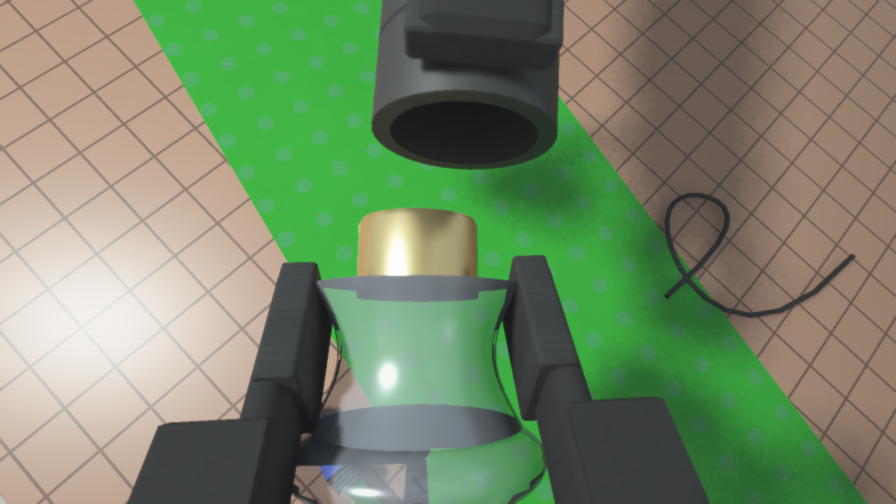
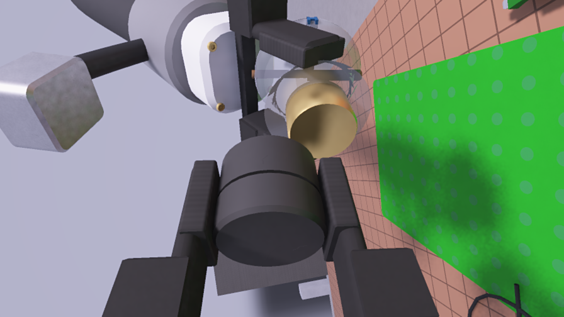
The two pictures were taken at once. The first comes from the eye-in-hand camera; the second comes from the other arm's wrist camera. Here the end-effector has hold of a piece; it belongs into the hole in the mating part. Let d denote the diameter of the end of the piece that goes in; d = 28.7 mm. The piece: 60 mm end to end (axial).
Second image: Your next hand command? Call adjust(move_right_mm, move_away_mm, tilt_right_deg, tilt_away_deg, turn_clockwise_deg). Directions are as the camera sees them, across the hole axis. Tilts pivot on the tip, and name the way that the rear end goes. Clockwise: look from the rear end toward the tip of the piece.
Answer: adjust(-23.3, 4.8, 1, -3, 0)
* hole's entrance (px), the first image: (463, 137)
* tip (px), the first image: (418, 222)
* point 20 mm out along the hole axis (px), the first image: (458, 235)
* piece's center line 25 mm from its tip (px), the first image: (417, 326)
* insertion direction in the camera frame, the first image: [0.06, -0.99, 0.15]
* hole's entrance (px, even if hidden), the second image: (269, 171)
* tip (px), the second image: (323, 133)
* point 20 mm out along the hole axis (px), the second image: (268, 137)
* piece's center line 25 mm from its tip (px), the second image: (314, 102)
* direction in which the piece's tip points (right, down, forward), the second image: [0.05, 0.67, -0.74]
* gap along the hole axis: 12.8 mm
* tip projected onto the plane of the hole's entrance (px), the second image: (328, 154)
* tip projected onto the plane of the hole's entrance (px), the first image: (422, 172)
